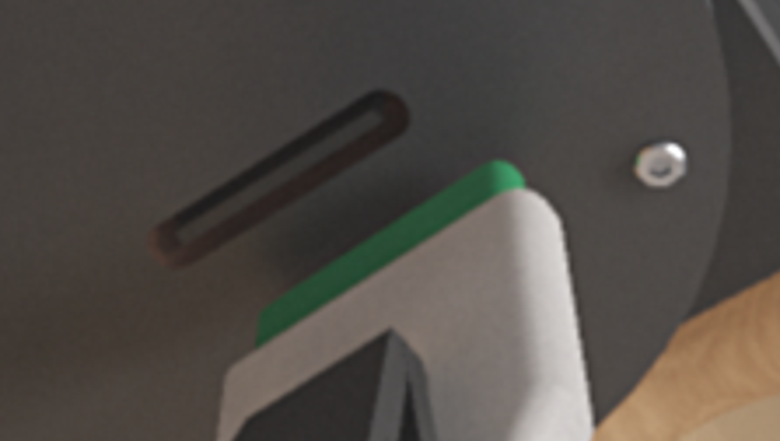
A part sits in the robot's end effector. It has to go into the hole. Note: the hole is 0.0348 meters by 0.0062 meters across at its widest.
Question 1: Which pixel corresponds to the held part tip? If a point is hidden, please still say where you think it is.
(387,255)
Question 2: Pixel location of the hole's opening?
(275,182)
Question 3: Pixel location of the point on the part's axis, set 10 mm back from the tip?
(387,303)
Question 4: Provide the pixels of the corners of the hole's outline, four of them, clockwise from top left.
(137,237), (386,80), (420,124), (172,276)
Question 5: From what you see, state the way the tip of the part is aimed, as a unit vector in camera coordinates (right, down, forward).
[0.00, -0.56, 0.83]
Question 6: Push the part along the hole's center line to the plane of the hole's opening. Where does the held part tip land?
(389,234)
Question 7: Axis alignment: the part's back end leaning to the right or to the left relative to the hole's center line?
right
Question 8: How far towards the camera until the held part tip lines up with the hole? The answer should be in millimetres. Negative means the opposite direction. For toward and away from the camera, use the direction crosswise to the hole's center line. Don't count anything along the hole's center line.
4.5
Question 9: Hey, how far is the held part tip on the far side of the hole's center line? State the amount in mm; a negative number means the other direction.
4.5
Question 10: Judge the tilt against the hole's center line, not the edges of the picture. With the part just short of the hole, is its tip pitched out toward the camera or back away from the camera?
Back away from the camera
